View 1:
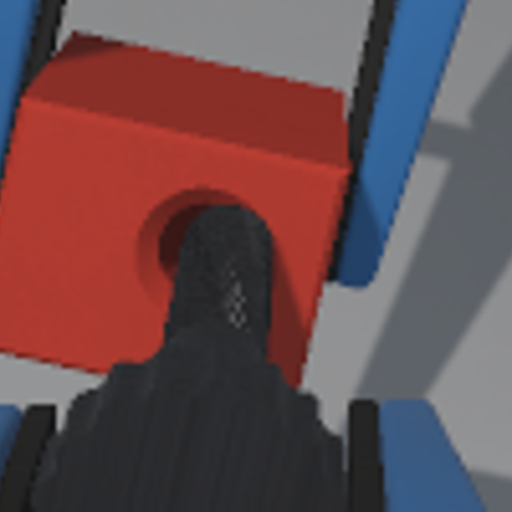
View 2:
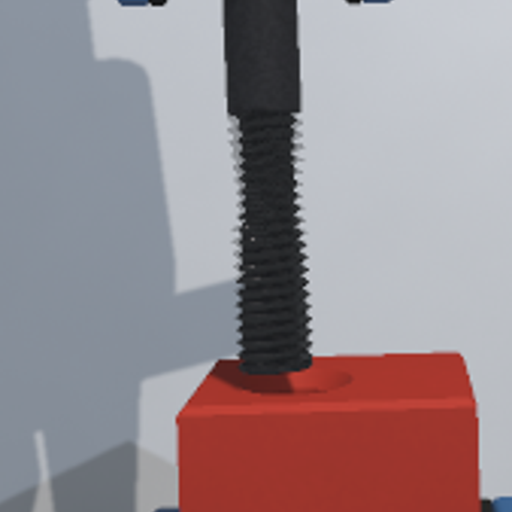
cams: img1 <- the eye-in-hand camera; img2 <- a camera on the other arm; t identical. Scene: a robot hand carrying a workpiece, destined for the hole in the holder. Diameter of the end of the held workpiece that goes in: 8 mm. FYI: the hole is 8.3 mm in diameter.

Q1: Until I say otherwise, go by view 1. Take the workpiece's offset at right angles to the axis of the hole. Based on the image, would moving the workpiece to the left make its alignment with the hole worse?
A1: No
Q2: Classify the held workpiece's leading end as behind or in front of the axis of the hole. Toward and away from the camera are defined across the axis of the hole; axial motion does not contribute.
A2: in front
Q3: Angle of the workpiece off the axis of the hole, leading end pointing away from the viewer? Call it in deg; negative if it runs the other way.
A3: -3
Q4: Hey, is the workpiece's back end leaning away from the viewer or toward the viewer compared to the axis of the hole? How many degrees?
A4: 3 degrees away
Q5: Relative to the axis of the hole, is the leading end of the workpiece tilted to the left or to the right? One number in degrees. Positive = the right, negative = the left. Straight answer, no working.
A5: -1
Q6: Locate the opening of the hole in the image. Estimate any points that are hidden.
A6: [203, 256]
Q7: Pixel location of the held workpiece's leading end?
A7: [228, 247]
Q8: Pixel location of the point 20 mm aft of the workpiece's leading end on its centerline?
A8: [216, 338]
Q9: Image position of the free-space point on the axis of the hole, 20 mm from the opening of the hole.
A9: [187, 333]
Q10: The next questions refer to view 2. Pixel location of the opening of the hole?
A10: [296, 380]
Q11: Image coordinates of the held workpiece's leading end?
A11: [276, 368]
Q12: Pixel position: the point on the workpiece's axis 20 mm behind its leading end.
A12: [267, 174]
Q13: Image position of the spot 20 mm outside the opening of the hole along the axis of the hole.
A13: [289, 189]
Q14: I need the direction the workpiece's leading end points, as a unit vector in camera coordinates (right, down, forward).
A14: [0.05, 1.00, -0.03]
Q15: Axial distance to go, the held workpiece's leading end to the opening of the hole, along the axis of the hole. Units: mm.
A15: 2 mm
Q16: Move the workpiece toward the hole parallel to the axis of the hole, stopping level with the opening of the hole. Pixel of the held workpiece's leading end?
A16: [276, 385]
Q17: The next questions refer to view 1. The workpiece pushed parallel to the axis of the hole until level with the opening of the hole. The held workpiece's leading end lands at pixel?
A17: [229, 241]
